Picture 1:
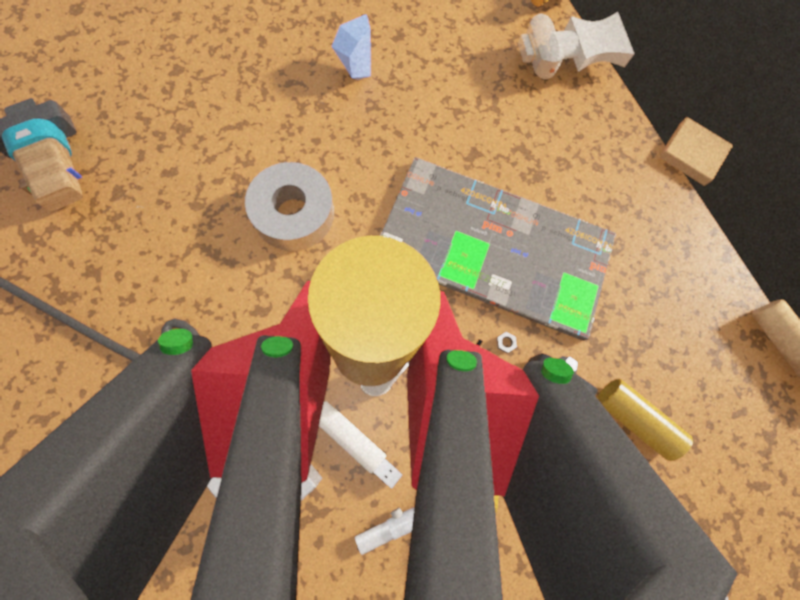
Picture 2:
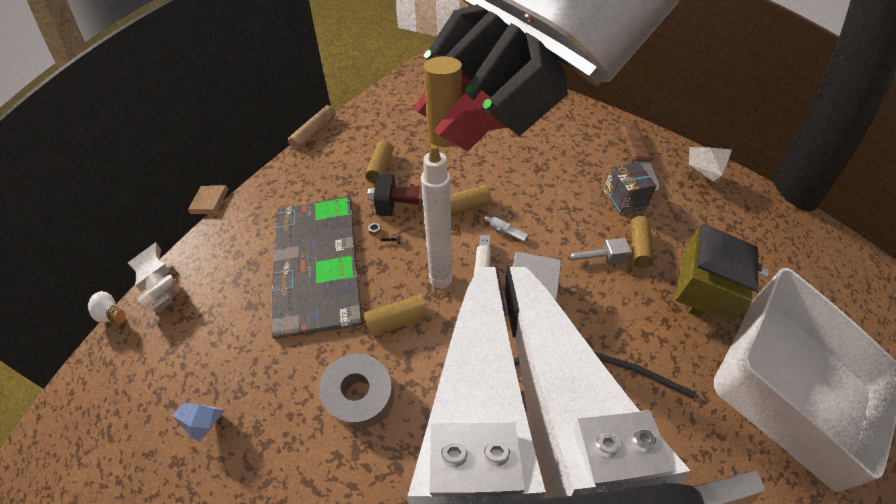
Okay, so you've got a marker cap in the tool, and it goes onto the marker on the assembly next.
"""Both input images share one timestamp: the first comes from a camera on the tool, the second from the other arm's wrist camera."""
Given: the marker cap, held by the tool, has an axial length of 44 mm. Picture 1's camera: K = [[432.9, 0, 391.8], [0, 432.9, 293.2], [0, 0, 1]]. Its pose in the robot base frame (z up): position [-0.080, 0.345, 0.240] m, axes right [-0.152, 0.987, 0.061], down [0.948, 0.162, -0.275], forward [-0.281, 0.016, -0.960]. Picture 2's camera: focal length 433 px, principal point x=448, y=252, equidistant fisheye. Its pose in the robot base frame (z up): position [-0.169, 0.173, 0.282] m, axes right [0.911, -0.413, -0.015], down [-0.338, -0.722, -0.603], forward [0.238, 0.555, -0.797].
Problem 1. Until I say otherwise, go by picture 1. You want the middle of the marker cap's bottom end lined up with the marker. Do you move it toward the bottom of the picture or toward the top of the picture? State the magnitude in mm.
Up, 4 mm
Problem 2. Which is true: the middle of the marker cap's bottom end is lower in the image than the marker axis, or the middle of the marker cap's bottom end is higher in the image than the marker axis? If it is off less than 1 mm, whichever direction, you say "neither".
Lower
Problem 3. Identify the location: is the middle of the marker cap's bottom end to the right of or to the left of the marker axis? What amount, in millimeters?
Left, 4 mm
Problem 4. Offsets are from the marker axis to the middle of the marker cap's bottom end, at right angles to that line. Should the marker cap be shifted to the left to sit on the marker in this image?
No
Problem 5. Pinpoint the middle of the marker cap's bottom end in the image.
x=370, y=347
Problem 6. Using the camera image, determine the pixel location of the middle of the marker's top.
x=387, y=335
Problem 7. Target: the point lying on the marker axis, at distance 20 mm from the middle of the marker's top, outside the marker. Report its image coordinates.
x=392, y=318
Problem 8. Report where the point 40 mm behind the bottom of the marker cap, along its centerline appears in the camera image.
x=374, y=304
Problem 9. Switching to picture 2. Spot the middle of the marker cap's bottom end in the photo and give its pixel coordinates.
x=444, y=137
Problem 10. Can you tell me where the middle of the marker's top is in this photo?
x=434, y=146
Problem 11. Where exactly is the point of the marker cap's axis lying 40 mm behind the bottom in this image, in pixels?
x=442, y=72
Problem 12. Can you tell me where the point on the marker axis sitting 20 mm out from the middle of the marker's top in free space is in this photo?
x=432, y=116
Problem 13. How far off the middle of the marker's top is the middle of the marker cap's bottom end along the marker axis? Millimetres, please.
7 mm
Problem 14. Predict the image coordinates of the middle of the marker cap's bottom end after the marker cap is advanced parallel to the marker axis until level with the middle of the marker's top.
x=444, y=147
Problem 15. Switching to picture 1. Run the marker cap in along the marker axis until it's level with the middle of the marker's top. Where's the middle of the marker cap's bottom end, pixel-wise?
x=370, y=352
